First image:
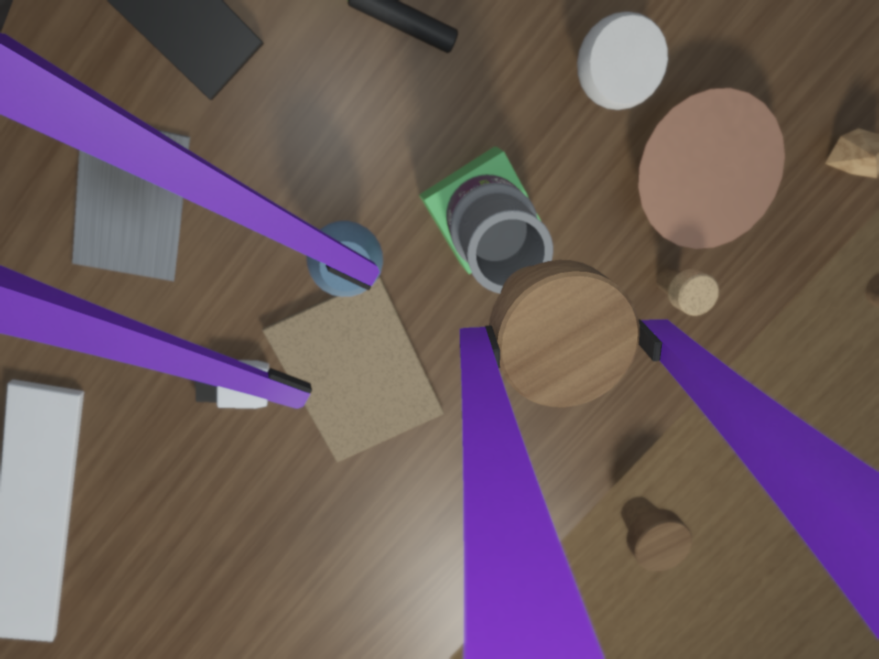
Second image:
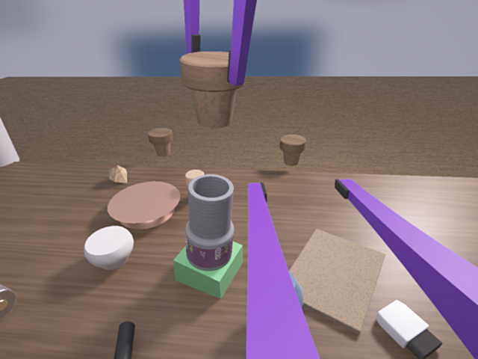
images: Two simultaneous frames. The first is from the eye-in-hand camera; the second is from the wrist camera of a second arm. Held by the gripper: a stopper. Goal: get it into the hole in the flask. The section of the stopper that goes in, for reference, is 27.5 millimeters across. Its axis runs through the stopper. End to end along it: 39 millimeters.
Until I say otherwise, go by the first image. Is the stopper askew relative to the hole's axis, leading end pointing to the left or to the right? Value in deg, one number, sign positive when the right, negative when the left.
-3
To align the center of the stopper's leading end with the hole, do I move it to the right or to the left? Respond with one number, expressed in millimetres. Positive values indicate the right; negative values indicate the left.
+2.0
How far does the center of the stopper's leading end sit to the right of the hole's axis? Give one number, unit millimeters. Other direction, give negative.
-2.0
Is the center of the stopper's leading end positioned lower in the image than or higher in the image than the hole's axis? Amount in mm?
lower, 0.1 mm
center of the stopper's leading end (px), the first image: (532, 298)
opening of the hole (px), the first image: (510, 253)
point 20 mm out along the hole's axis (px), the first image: (519, 267)
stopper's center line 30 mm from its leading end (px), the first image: (559, 331)
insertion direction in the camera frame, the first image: [-0.05, -0.38, 0.92]
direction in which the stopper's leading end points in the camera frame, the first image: [-0.10, -0.34, 0.93]
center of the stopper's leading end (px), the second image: (214, 121)
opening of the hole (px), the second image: (211, 186)
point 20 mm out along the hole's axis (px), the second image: (211, 164)
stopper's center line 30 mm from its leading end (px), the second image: (213, 74)
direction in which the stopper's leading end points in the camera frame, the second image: [-0.02, 0.83, 0.56]
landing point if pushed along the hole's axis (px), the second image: (212, 187)
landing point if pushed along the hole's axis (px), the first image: (505, 253)
